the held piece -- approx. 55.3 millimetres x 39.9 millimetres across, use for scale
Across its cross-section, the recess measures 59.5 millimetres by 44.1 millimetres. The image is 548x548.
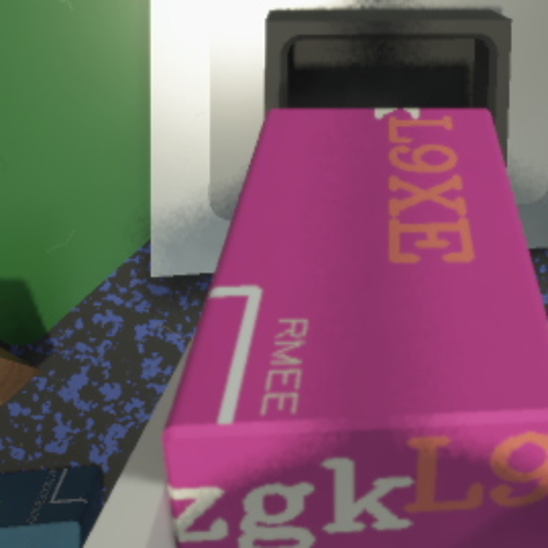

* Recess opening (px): [391, 115]
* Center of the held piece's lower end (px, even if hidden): [378, 174]
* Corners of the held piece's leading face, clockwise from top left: [269, 110], [486, 110], [477, 233], [275, 236]
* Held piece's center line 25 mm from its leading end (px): [377, 245]
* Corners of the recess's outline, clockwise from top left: [287, 41], [491, 40], [486, 184], [285, 195]
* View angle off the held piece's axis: 36 degrees
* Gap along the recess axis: 23.6 mm
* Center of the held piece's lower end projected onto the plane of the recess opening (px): [370, 145]
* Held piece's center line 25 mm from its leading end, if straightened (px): [391, 216]
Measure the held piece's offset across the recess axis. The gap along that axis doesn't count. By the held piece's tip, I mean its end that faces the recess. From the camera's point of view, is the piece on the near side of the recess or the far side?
The far side.
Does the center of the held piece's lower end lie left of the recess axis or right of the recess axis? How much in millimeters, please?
8.6 mm left
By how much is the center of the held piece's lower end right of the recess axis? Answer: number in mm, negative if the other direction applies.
-8.6
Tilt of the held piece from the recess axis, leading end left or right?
Right
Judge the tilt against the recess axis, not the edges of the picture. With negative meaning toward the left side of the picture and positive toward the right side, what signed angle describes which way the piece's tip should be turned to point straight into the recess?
-11°
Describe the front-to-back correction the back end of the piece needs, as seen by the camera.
Leaning toward the camera
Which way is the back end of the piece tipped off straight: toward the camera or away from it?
The back end is tipped away from the camera.
